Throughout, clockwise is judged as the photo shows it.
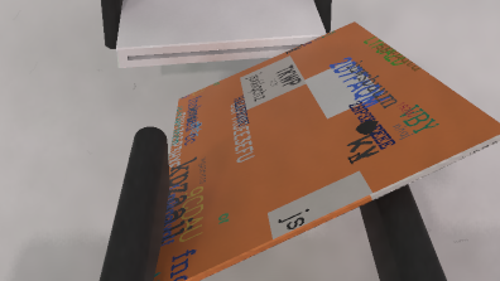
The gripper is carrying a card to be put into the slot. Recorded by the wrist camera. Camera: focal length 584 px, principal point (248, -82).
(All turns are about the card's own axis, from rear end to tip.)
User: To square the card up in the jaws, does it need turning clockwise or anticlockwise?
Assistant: clockwise
